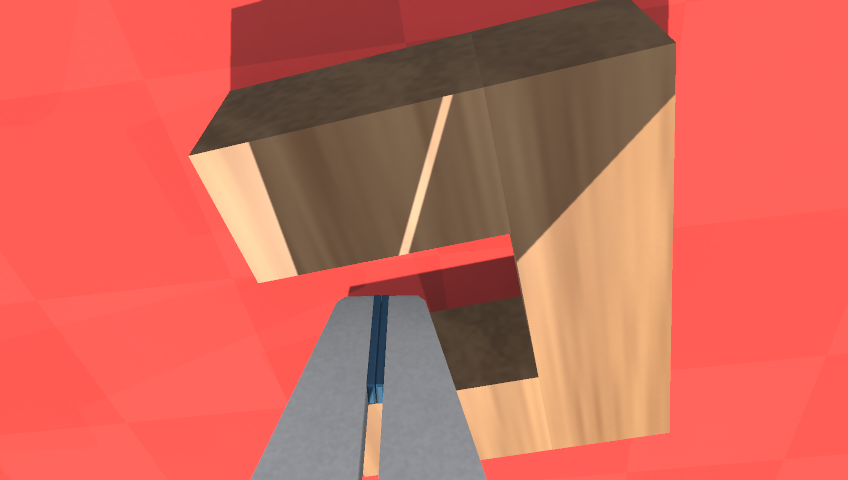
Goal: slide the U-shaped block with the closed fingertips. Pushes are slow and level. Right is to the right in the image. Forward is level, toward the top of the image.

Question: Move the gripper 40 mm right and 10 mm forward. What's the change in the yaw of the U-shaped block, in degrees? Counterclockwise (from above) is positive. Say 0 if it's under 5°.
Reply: 0
